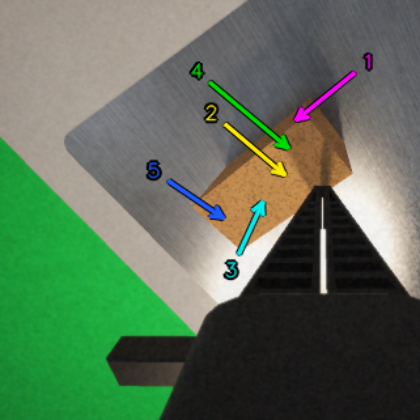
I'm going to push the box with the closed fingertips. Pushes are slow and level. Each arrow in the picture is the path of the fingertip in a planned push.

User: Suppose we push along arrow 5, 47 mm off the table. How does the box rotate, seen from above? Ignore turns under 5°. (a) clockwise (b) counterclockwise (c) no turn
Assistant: b

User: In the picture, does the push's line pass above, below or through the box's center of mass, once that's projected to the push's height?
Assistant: Below it

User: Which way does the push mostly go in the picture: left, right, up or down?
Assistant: right

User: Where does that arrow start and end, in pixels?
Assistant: From (169, 181) to (222, 217)
